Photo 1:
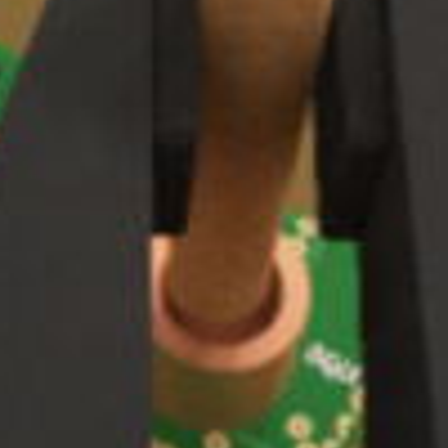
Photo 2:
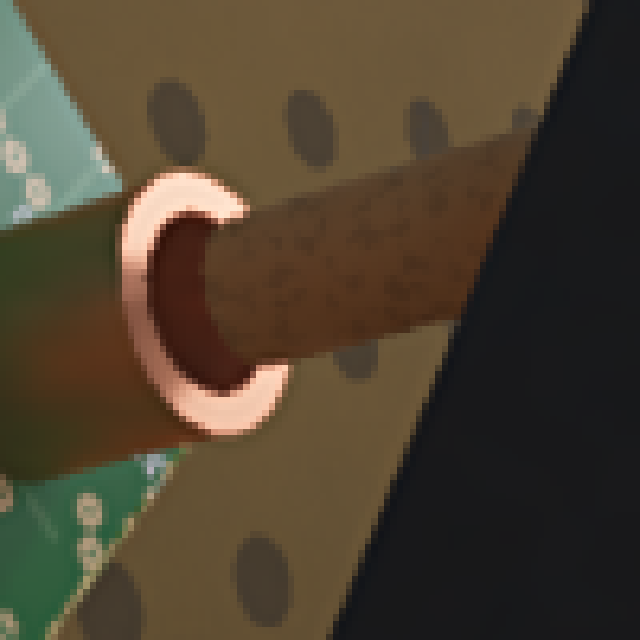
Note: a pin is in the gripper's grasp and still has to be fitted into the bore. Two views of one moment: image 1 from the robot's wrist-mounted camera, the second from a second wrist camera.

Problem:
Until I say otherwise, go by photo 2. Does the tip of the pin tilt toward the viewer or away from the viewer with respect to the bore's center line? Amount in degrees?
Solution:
0°
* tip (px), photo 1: (217, 275)
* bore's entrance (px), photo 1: (221, 288)
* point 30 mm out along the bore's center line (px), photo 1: (261, 54)
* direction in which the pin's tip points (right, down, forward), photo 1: [0.00, 0.54, 0.84]
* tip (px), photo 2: (253, 291)
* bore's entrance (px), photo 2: (208, 302)
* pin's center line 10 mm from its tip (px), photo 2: (443, 236)
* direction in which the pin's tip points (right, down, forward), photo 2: [-0.84, 0.26, 0.47]
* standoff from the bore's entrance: 3.0 mm
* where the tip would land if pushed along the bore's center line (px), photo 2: (199, 306)
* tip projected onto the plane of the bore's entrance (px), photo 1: (214, 294)
